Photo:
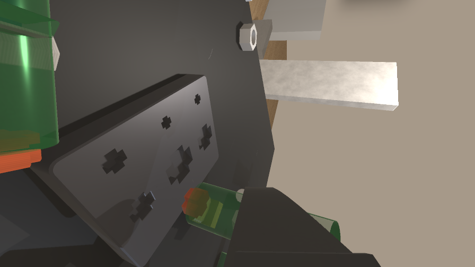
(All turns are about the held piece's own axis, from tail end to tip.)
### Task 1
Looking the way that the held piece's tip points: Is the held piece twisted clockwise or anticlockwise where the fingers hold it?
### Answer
anticlockwise

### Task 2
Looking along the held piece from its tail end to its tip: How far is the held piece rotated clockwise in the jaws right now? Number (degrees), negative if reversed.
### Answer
-10
